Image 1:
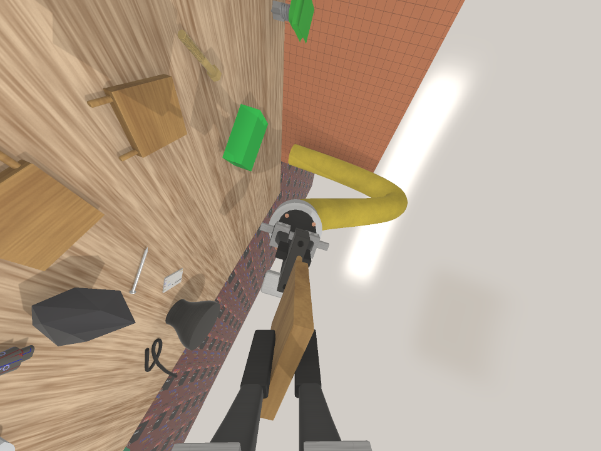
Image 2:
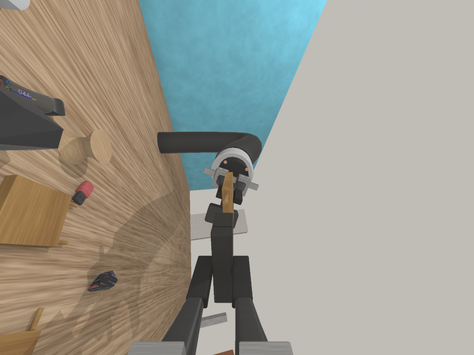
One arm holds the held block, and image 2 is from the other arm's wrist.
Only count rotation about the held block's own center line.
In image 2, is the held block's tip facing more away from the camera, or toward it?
toward
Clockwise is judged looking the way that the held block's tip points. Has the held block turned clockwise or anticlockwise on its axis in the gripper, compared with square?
clockwise
